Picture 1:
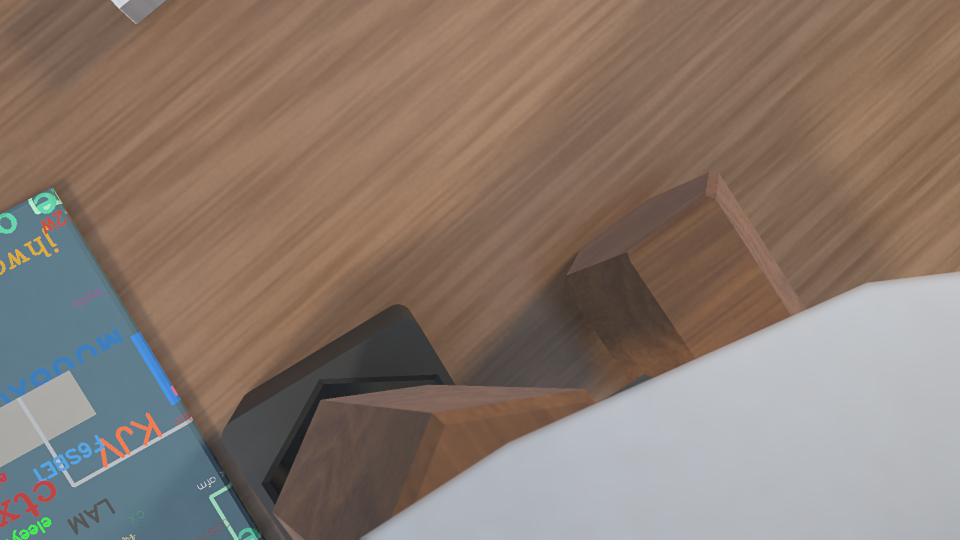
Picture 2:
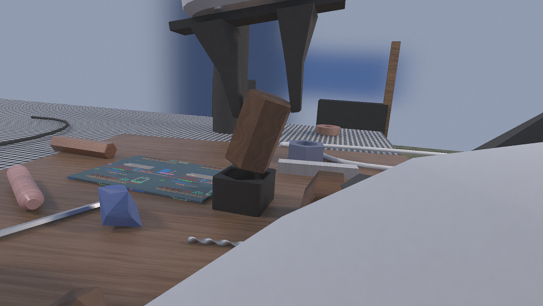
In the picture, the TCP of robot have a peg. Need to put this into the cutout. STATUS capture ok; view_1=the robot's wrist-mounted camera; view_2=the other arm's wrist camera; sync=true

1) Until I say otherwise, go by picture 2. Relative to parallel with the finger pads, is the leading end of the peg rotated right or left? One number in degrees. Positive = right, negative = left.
-28

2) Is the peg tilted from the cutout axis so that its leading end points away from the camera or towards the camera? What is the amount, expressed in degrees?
Away, 5 degrees

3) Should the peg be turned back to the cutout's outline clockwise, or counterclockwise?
clockwise

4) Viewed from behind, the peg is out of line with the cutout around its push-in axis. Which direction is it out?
Counterclockwise

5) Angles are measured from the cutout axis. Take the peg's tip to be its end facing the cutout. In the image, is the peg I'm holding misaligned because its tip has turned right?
No

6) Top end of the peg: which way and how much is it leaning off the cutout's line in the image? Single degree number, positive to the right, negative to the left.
17°
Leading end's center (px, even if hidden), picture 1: (384, 489)
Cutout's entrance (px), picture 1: (381, 477)
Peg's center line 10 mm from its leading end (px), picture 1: (405, 498)
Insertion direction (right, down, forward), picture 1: [-0.15, -0.06, 0.99]
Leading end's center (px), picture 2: (246, 163)
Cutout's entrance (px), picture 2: (246, 172)
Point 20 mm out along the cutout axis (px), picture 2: (247, 145)
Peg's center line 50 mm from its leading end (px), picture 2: (271, 96)
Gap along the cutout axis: 6.8 mm
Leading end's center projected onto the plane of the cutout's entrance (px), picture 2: (246, 172)
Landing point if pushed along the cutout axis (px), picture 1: (382, 476)

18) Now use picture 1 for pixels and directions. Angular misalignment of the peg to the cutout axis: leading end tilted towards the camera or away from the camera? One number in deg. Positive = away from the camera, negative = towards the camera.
8

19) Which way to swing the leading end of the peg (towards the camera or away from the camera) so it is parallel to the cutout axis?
Towards

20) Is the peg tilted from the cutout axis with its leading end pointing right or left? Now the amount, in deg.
Left, 16 degrees
